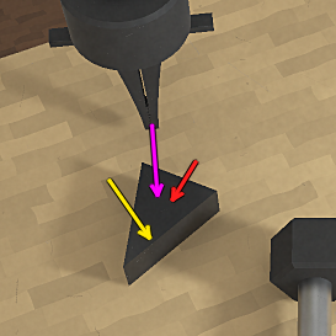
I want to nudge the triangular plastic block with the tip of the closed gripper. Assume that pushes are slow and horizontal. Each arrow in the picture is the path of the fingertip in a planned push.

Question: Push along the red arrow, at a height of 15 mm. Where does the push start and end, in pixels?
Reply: From (195, 161) to (172, 199)

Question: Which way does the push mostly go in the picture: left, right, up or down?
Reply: down

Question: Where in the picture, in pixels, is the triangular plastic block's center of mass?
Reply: (163, 215)

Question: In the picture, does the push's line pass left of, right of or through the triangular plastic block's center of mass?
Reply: Through it

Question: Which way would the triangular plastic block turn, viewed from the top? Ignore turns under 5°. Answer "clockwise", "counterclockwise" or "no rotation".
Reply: no rotation
